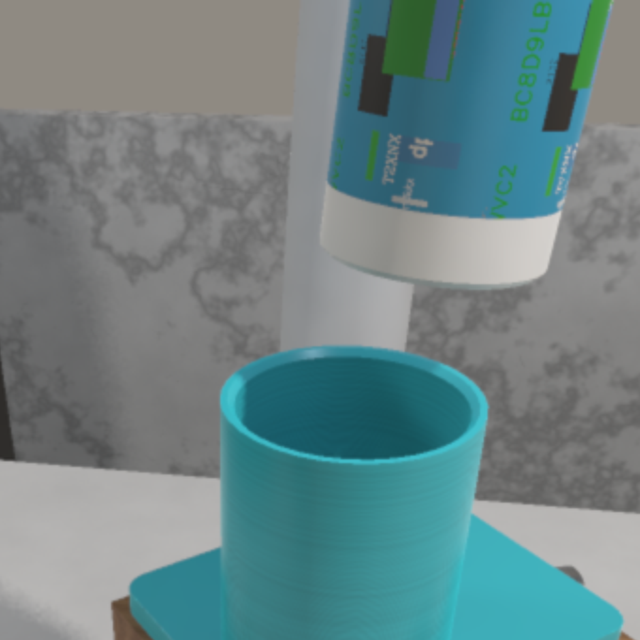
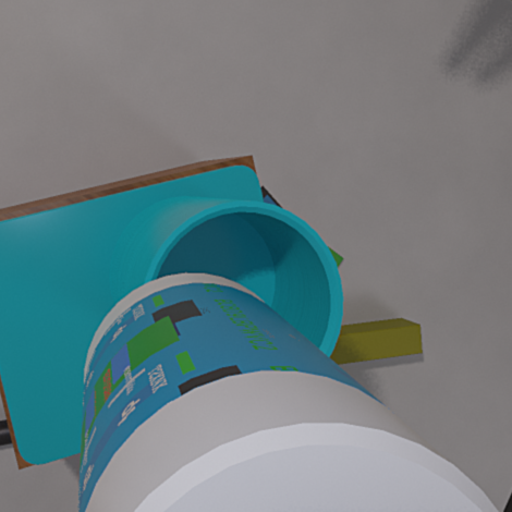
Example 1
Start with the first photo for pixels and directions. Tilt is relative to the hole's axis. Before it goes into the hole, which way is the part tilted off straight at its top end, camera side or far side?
Far side
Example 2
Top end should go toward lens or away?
toward
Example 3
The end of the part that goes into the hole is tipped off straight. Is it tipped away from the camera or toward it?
toward
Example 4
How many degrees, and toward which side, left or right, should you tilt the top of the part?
4 degrees, left
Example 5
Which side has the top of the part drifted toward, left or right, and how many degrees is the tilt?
Right, 4°
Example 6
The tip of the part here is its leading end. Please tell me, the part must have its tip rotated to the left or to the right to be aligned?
To the right.
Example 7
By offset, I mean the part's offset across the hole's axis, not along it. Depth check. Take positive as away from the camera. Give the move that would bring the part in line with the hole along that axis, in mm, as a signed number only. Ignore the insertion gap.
-25.9
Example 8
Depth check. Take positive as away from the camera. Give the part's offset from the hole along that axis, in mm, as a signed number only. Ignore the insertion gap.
+25.9
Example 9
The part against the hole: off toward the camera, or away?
away
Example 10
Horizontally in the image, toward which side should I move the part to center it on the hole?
The left.
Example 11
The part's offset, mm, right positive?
17.8 mm
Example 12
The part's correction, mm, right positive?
-17.8 mm
